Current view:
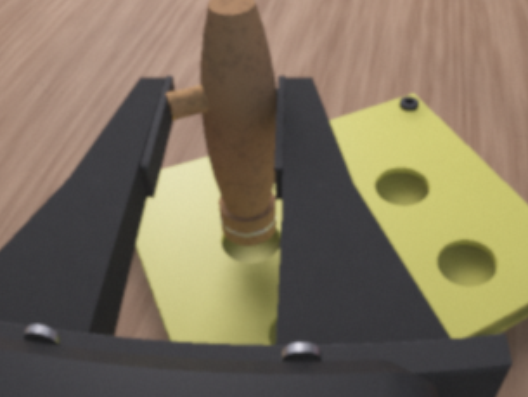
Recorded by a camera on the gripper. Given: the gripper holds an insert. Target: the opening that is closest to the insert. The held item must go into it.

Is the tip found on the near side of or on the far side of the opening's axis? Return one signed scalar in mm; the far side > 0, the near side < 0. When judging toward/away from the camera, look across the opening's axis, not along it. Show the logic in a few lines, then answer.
Tip at (249, 226), opening at (251, 240)
Gap along the axis ≈ 7.8 mm
Pushed straight in, it lands at (250, 245)
Its miss has a component of 5.1 px to the near side
Scale that way ≈ 2.75 px/mm
Offset = 5.1 / 2.75 = 1.9 mm
=> -1.9
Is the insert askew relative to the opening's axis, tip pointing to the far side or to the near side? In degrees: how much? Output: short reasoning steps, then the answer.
Tip at (249, 226)
50 mm back along its center line: (236, 70)
If it were straight, that would be at (236, 70)
The difference has a component of 0.0 px to the far side
At about 2.61 px/mm, that's 0.0 / 2.61 = 0.0 mm
Its top leans asin(0.0 / 50) = 0° that way
=> 0°
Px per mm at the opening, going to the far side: 2.7
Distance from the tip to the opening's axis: 1.9 mm
